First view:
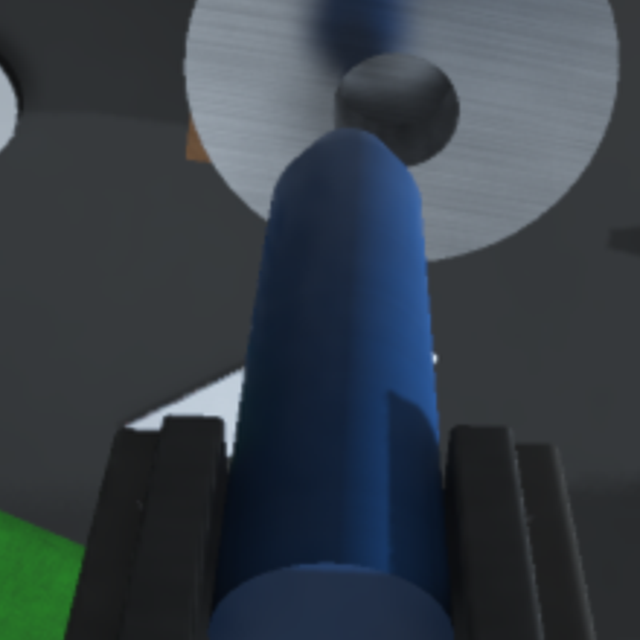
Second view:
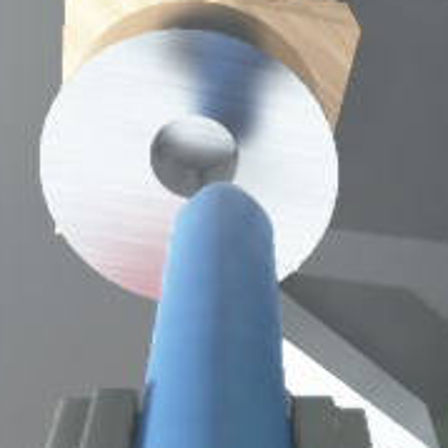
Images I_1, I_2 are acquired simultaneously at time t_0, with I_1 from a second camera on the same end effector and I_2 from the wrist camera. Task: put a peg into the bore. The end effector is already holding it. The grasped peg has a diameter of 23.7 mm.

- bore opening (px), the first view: [395, 112]
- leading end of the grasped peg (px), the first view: [348, 167]
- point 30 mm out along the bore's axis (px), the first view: [398, 185]
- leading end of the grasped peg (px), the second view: [223, 209]
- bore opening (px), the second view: [194, 159]
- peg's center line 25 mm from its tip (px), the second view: [221, 260]
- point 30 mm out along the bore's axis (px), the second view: [188, 207]
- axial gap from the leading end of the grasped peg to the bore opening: 27.0 mm
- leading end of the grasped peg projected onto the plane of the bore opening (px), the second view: [225, 165]
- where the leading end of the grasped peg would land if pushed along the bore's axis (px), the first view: [351, 103]
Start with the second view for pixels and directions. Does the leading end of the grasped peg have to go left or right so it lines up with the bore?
left
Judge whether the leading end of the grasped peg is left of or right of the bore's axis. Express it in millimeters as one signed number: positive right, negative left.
8.6
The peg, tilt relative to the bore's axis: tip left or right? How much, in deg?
0 degrees
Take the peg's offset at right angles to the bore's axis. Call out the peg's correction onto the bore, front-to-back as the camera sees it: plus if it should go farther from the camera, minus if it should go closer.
-1.0 mm
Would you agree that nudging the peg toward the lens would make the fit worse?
No
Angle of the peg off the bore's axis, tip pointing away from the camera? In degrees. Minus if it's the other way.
0
